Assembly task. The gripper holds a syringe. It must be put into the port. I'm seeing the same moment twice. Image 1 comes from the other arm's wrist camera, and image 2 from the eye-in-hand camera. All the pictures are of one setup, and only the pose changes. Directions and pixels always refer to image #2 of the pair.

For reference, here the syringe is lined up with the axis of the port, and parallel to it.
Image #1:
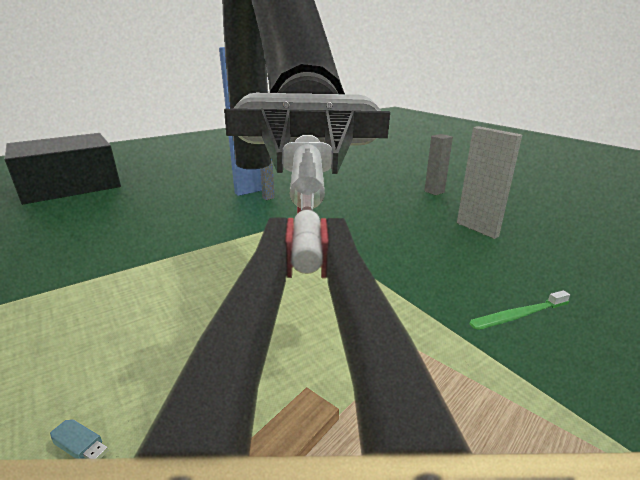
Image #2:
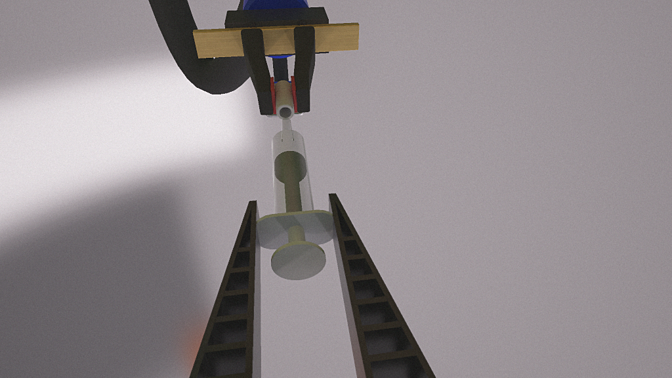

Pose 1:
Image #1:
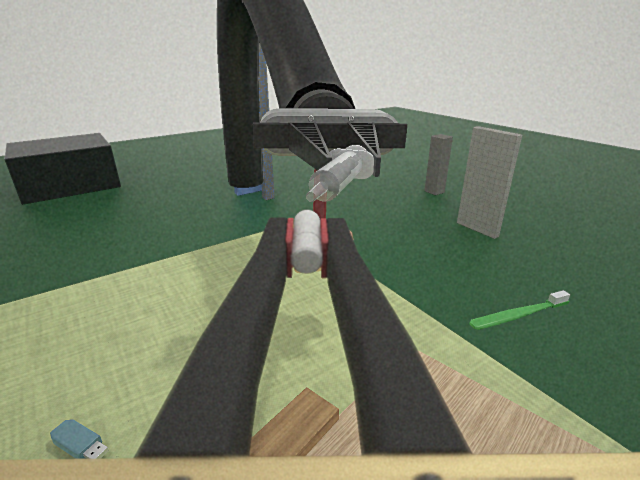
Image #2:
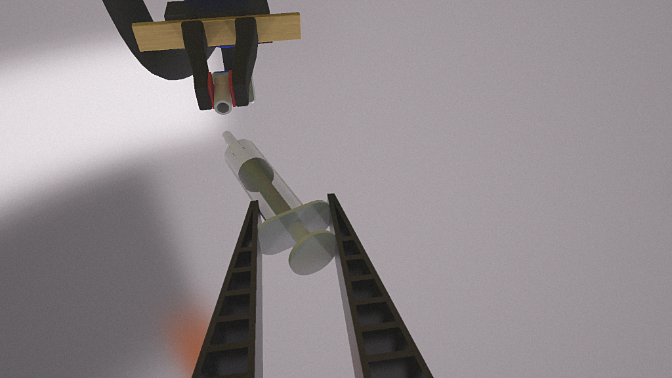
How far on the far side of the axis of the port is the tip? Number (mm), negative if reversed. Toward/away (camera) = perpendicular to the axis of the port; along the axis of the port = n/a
-1.1

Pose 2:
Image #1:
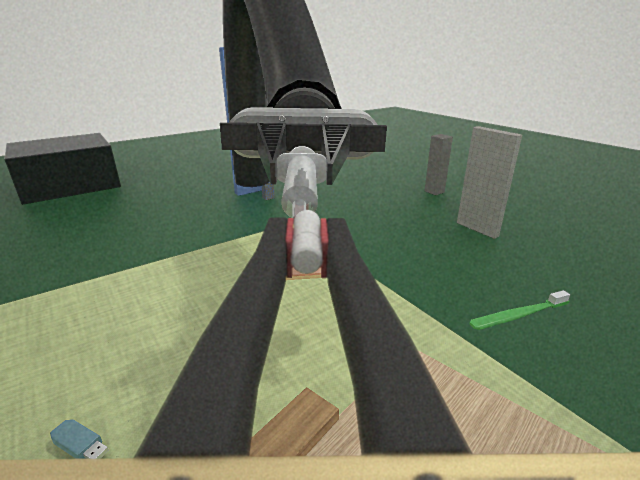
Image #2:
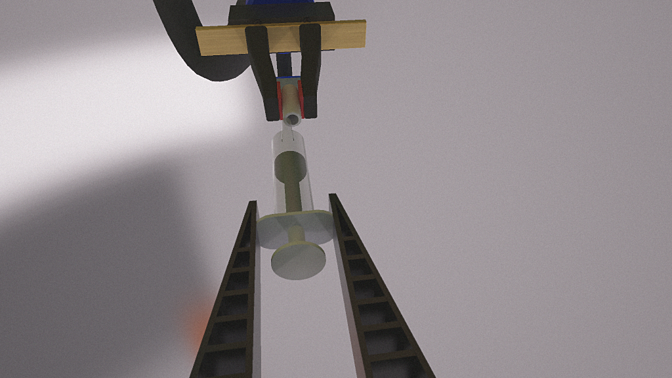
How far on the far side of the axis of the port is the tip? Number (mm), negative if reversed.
-0.7
